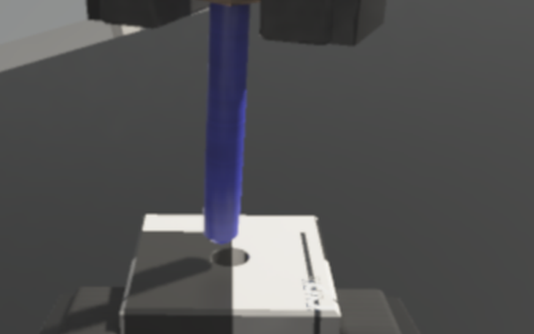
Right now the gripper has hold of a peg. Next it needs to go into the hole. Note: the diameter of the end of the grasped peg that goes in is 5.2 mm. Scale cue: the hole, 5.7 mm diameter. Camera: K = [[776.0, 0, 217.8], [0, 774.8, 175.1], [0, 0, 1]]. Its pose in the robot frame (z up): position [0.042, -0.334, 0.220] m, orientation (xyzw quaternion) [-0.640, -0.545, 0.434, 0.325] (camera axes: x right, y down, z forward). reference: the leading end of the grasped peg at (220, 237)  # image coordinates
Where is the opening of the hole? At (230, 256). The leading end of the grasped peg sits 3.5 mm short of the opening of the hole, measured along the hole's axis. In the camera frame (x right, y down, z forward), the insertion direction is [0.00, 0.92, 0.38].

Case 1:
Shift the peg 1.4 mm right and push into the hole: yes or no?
No. Tilt the peg's tail end 6° away from the camera, pivoting on its tip. Then make that move, and guide it straight in.
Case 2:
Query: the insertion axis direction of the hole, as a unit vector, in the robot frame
[0.03, -0.20, -0.98]
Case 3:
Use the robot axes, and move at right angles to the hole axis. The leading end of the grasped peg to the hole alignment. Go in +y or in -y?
+y
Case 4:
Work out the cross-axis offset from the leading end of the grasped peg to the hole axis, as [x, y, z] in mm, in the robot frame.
[-0.3, 1.4, -0.3]
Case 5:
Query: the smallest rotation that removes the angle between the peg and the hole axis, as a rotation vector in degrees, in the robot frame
[2, -6, 1]
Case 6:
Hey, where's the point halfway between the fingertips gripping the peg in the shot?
(234, 21)
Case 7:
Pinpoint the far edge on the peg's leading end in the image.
(220, 230)
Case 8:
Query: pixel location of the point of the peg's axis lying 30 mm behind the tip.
(228, 42)
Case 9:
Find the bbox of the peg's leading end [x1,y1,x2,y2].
[209, 230, 232, 243]
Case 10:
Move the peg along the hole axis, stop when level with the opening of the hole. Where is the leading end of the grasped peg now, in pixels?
(220, 257)
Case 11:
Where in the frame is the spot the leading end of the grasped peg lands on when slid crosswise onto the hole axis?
(230, 236)
